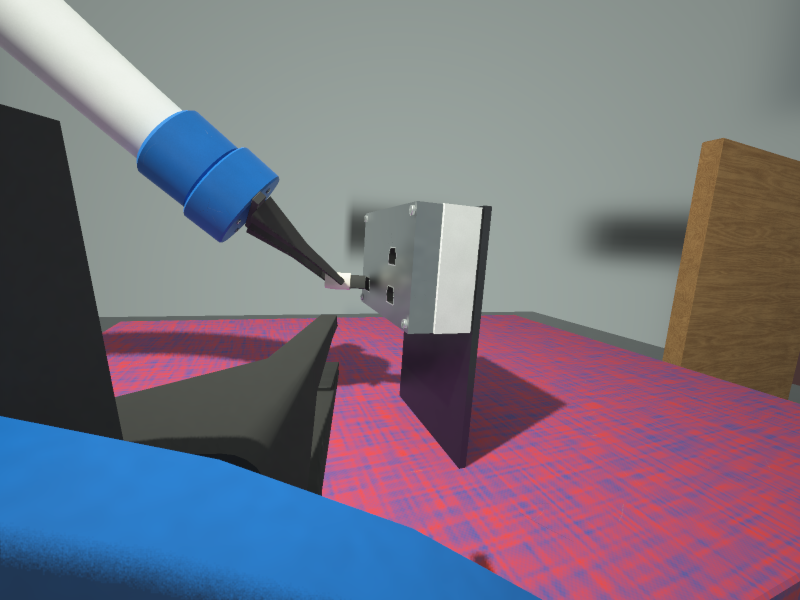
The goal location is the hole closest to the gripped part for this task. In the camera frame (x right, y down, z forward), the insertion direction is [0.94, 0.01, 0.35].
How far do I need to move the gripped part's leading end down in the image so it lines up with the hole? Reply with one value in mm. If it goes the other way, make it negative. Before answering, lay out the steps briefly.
Tip at x=365, y=282, hole at x=367, y=283
Gap along the axis ≈ 1.8 mm
Pushed straight in, it lands at x=366, y=282
Its miss has a component of 1.5 px up in the image
Scale that way ≈ 1.04 px/mm
Offset = 1.5 / 1.04 = 1.4 mm
Answer: 1.4
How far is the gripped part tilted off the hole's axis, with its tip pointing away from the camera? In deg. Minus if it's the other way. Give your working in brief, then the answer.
If it were straight, the gripped part would be seen about 75° from end-on
It's seen about 87° from end-on
Its back end leans 87 - 75 = 12° away from the camera, so its tip points towards the camera
Answer: -12
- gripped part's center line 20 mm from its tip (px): x=344, y=281
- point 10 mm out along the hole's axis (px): x=357, y=283
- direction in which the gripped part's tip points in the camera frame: [0.99, 0.04, 0.15]
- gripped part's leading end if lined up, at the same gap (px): x=365, y=283
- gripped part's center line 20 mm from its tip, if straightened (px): x=344, y=281
